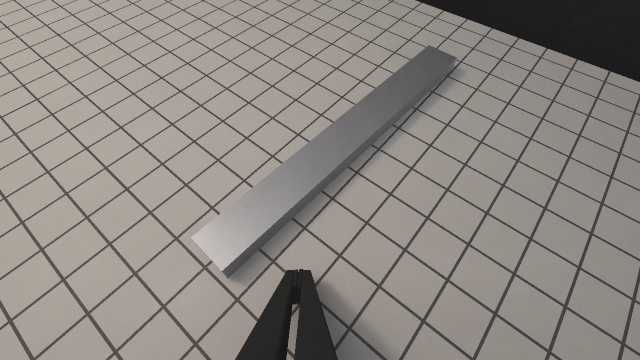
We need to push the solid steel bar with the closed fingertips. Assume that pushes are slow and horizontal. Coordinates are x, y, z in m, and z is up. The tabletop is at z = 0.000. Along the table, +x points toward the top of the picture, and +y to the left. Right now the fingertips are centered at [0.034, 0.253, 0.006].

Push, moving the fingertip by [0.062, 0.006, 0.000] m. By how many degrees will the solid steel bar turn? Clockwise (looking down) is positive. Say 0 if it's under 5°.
9
